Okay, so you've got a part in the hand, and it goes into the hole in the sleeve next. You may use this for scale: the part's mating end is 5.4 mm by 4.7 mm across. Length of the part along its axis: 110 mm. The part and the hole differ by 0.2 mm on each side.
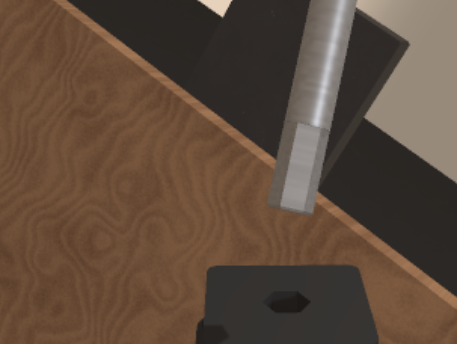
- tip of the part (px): (289, 211)
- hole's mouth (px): (286, 301)
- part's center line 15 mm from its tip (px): (315, 85)
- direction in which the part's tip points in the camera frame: [-0.21, 0.97, -0.10]
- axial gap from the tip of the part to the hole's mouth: 12.5 mm
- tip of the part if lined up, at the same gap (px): (287, 207)
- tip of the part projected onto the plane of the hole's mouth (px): (287, 306)

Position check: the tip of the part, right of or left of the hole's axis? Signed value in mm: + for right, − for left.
0.2

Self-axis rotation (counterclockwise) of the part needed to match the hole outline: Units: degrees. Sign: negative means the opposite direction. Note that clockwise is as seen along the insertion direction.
0.5

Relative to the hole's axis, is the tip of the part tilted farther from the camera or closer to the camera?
closer

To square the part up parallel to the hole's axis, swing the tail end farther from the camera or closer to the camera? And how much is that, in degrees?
25.3° closer

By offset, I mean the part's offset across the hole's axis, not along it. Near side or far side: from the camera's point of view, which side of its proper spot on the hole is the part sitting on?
Near side

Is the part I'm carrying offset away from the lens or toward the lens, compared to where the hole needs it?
It's offset toward the lens.

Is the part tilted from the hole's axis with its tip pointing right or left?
left

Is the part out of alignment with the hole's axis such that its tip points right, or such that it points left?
left
